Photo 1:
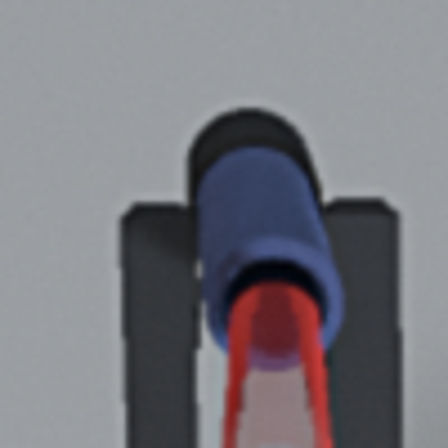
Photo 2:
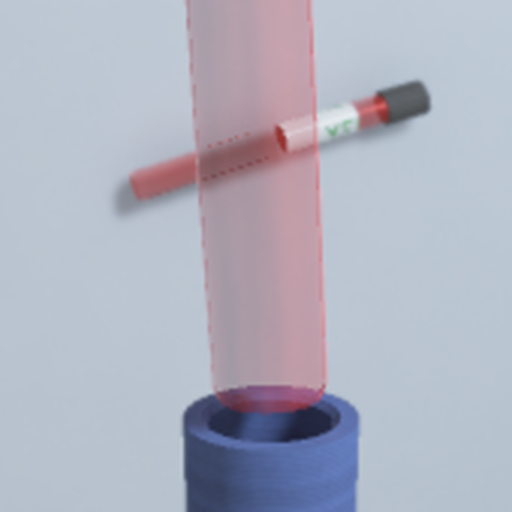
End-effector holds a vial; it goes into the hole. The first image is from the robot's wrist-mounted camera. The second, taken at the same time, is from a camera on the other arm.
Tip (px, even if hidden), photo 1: [274, 324]
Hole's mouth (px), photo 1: [273, 305]
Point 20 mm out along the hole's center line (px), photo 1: [284, 368]
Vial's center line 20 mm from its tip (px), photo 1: [275, 385]
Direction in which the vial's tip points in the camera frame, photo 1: [0.00, -0.33, 0.94]
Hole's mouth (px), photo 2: [271, 415]
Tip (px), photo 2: [270, 395]
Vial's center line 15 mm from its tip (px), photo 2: [260, 216]
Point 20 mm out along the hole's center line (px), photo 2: [271, 180]
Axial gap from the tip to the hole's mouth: 2 mm
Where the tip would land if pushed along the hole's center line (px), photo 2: [270, 421]
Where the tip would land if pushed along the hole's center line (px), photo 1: [273, 317]
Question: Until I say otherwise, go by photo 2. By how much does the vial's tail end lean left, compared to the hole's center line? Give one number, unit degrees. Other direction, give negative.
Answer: 3
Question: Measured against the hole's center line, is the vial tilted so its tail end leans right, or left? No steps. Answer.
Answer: Left
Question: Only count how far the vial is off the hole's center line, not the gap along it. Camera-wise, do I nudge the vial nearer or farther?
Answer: farther
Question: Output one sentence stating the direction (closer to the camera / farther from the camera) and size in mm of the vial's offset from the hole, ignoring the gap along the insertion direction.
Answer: The vial is 1 mm closer to the camera.
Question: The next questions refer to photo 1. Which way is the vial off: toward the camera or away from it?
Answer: Away from the camera, 1 mm.
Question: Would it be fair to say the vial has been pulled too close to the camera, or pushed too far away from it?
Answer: pushed
